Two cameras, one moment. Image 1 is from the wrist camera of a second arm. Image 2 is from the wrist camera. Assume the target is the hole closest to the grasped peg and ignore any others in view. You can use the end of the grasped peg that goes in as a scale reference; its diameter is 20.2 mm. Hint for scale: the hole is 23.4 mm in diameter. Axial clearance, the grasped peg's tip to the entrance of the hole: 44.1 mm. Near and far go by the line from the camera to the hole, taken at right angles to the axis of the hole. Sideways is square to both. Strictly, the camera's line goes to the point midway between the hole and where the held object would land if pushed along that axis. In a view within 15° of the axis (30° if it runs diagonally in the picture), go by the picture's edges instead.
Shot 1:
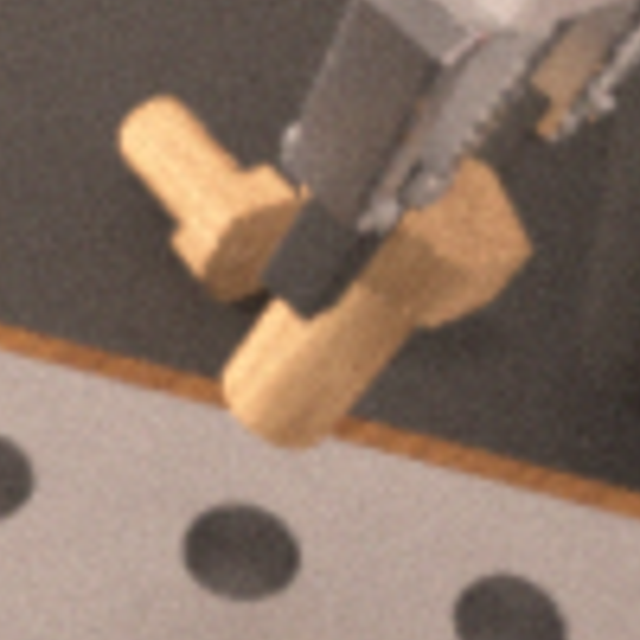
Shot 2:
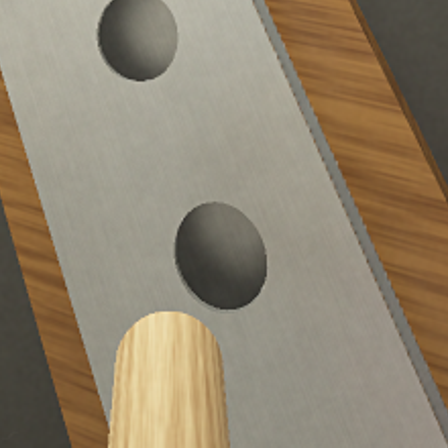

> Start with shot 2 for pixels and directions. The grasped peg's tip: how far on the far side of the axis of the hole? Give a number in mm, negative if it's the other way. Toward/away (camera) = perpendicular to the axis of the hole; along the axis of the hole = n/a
1

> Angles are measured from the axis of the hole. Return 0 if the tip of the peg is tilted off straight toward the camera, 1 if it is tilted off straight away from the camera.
0

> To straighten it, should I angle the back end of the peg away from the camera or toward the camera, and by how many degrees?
Toward the camera, 4.7 degrees

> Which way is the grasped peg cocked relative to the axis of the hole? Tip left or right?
left

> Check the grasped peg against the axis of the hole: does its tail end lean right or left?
right

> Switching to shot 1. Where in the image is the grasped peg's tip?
(276, 403)

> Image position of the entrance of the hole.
(241, 551)

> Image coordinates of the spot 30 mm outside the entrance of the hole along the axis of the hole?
(262, 453)

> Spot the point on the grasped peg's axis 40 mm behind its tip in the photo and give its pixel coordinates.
(397, 240)

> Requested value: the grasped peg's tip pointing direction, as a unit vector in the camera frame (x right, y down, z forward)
[-0.36, 0.64, 0.68]

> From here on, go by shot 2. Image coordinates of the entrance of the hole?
(219, 256)

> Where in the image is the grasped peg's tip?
(169, 366)

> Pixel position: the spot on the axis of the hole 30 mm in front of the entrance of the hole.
(188, 321)

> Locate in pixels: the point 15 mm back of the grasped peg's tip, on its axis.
(169, 445)

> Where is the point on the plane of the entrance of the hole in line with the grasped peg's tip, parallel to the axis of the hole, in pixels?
(219, 260)

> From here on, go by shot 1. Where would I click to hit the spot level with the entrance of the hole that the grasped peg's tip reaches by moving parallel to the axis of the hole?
(244, 553)

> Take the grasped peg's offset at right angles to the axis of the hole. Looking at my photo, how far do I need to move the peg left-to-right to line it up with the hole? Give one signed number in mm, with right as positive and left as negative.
-1 mm

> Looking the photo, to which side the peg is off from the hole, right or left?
Right
